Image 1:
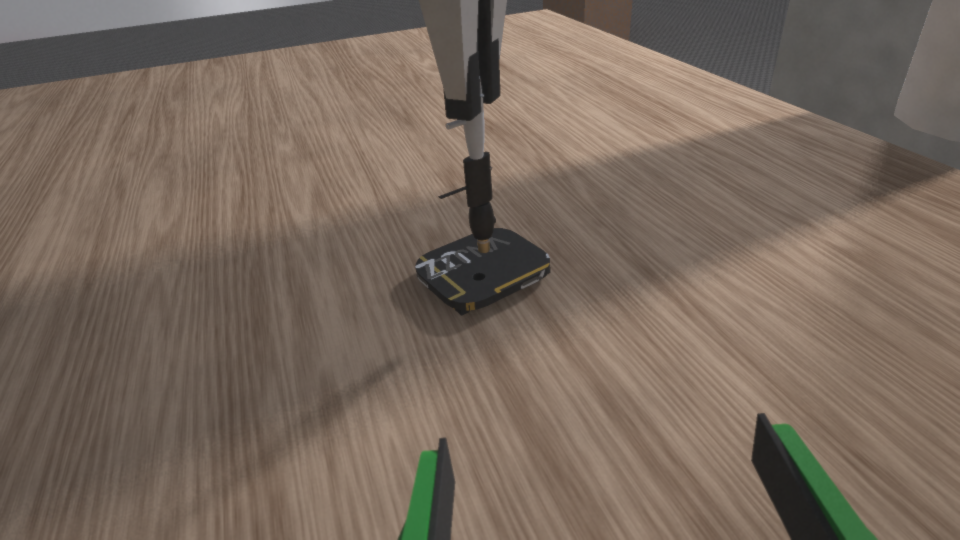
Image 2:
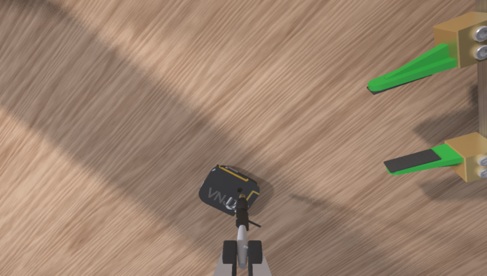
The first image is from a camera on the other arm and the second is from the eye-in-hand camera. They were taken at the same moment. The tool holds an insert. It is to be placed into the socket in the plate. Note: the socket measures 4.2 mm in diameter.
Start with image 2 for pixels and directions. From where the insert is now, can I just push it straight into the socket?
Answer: Not yet. Move the insert 2 mm left and 3 mm away from the camera. Then guide it straight in.

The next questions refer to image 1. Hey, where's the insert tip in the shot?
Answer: [484, 250]

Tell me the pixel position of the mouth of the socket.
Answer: [478, 276]

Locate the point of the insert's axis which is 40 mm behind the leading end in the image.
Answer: [473, 125]

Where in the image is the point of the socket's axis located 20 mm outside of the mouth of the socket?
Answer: [474, 223]

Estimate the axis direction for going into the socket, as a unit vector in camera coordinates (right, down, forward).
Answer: [0.06, 0.81, 0.58]

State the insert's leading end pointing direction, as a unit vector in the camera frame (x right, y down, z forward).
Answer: [0.07, 0.81, 0.58]

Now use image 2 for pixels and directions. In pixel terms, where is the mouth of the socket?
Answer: [240, 190]

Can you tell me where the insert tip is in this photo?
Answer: [242, 195]

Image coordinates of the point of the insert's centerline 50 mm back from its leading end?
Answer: [242, 253]

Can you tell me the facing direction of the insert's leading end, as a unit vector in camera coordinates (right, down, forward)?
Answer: [-0.01, -0.39, 0.92]

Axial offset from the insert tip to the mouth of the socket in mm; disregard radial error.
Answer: 12 mm

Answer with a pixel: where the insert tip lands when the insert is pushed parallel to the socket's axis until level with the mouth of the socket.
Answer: [242, 186]

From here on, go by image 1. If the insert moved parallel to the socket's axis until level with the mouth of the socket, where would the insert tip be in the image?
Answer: [486, 281]

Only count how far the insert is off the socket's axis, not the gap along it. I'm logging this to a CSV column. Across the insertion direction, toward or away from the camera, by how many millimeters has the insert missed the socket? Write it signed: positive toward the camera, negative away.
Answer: 3

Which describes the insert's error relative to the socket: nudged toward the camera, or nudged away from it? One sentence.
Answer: It's nudged toward the camera.
